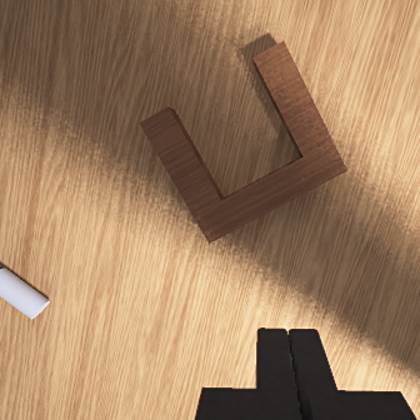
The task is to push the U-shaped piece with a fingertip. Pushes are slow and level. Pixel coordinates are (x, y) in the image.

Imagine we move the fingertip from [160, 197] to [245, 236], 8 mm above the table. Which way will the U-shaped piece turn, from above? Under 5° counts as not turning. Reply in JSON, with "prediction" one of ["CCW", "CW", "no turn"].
{"prediction": "CCW"}
